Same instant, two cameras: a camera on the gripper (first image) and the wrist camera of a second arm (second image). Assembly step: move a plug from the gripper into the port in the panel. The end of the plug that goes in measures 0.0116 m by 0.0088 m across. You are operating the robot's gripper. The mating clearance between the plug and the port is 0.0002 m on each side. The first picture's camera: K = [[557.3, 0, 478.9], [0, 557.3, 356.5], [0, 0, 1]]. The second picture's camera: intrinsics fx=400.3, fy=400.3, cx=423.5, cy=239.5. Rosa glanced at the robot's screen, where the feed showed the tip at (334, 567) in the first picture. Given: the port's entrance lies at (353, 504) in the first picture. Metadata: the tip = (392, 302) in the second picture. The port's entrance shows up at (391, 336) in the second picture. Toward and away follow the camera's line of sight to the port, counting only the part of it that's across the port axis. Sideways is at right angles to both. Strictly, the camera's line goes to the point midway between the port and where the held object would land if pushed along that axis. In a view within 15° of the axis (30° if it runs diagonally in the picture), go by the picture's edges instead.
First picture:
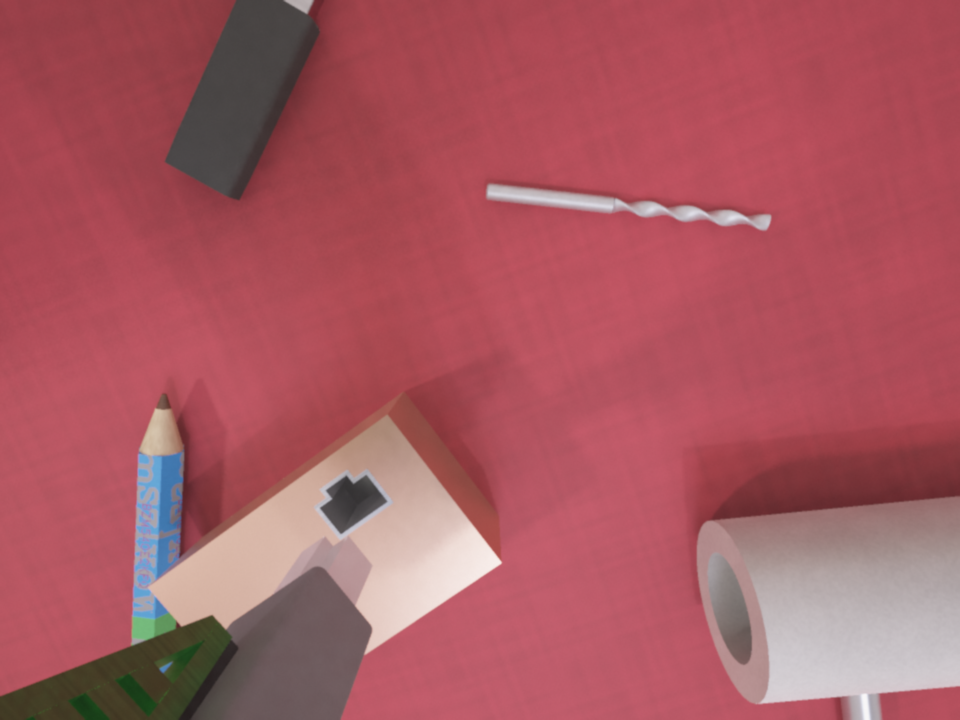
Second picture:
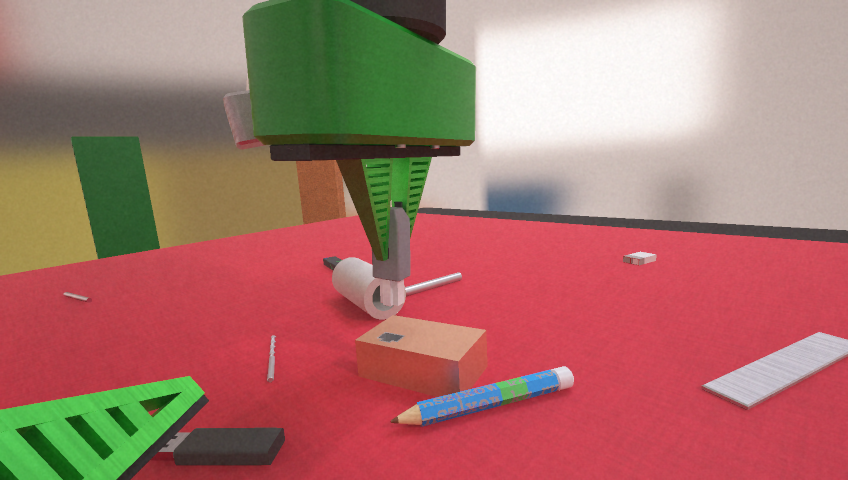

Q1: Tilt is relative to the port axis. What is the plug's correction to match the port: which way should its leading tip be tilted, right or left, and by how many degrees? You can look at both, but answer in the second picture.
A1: Right, 3 degrees
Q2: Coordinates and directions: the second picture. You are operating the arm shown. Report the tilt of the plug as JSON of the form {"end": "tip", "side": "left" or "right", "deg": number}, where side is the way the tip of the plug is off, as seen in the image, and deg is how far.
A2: {"end": "tip", "side": "left", "deg": 3}
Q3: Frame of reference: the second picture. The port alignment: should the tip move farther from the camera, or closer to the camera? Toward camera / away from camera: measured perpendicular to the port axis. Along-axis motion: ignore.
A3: closer
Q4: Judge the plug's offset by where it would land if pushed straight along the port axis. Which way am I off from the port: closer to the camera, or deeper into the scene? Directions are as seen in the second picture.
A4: Deeper into the scene.
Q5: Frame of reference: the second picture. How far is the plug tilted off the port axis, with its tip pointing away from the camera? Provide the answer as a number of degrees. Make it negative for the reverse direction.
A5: 1
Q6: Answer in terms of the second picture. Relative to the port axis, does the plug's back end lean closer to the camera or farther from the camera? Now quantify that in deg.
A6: 1 degree closer
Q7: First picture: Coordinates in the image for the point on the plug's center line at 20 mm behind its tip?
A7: (288, 651)
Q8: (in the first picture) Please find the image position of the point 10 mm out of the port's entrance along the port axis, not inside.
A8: (340, 526)
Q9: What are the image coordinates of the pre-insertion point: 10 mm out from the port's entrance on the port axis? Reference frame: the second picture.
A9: (389, 320)
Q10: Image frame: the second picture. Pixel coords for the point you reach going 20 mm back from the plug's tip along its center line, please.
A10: (391, 267)
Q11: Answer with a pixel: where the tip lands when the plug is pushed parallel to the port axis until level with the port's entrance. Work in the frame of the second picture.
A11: (395, 334)
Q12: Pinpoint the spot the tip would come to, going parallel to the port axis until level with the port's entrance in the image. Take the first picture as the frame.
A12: (360, 518)
